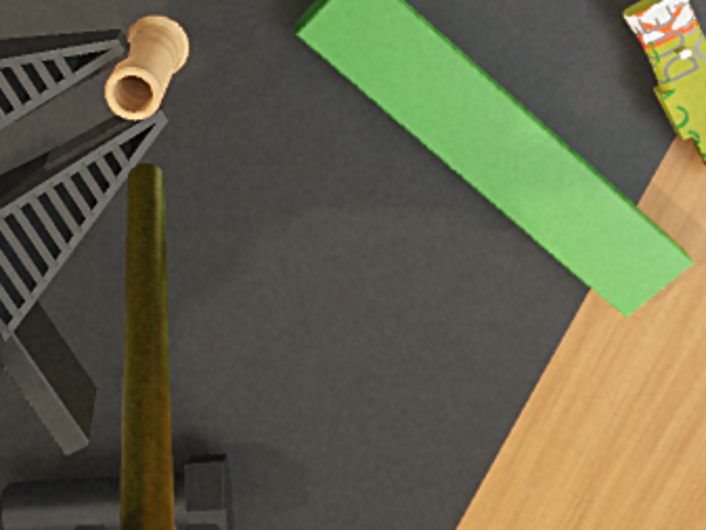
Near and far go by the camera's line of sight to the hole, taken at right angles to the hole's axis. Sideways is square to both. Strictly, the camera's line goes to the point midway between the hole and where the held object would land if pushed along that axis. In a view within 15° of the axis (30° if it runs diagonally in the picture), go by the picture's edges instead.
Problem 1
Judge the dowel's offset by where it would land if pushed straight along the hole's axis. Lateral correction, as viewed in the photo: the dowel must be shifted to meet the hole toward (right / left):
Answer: Left
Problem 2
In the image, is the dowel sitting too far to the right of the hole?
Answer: Yes
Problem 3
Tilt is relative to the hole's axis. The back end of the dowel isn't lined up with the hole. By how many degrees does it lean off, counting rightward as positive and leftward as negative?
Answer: +13°
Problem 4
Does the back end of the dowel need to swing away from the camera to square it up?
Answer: No
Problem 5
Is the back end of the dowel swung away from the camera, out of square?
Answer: Yes
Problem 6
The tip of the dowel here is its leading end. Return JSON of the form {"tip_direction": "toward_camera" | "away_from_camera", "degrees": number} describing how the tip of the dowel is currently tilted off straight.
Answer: {"tip_direction": "toward_camera", "degrees": 7}
